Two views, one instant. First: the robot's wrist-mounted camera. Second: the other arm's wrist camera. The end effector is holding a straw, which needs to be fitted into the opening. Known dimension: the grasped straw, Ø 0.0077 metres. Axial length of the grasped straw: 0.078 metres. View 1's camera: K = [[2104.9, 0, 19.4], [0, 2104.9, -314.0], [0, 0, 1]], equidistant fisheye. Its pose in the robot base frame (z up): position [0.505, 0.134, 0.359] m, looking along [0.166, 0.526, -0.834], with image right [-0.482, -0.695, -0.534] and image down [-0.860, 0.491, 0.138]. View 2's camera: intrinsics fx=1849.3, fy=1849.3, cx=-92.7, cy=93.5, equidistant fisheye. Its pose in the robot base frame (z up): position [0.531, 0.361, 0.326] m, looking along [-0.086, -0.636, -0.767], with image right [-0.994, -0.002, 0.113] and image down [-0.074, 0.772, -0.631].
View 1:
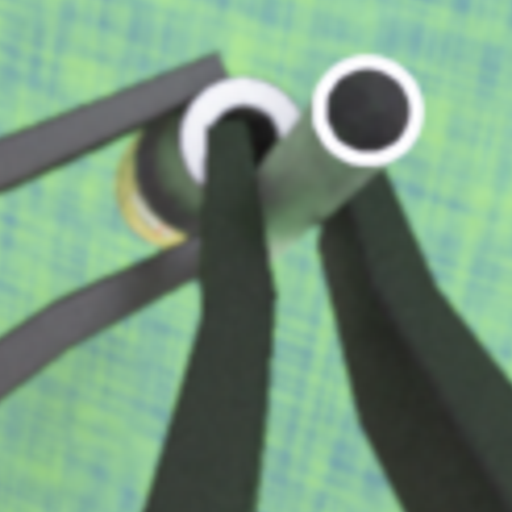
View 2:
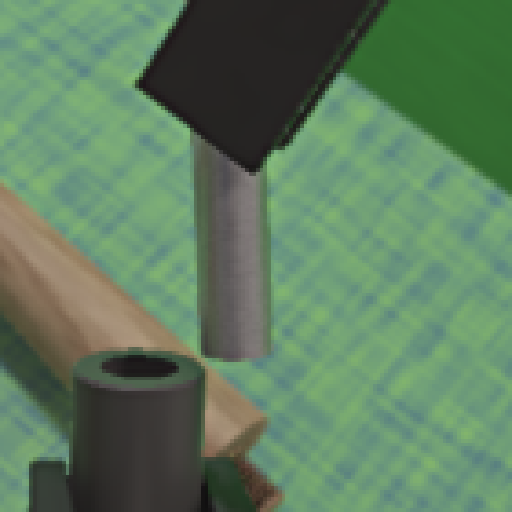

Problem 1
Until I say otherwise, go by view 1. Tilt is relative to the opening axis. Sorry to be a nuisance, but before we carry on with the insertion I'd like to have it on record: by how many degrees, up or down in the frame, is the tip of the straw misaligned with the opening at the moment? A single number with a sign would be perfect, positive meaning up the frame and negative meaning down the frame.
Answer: -4°

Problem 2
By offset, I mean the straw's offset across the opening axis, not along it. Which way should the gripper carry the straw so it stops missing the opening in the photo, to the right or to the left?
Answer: It should carry it to the left.

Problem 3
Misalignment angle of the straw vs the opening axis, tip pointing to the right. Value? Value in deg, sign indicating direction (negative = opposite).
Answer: +1

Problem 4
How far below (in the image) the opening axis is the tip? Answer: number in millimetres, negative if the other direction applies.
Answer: +10

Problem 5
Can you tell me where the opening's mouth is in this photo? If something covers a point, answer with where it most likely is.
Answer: (244, 140)

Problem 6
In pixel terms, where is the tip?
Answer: (255, 231)

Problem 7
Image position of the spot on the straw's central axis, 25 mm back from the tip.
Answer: (282, 202)

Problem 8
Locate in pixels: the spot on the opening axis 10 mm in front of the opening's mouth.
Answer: (255, 132)

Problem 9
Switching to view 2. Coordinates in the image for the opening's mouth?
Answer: (139, 366)

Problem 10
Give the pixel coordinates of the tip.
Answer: (236, 350)

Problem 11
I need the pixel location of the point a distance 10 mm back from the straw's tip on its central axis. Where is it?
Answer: (233, 257)

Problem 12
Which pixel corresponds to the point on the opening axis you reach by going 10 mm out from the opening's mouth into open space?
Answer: (142, 275)

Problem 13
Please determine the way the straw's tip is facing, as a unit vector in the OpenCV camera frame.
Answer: [0.07, 0.99, 0.15]

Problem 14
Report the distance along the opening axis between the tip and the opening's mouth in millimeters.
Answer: 3 mm

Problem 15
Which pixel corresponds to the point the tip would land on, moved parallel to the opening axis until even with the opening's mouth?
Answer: (235, 376)

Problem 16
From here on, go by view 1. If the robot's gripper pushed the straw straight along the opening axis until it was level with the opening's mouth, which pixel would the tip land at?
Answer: (252, 232)
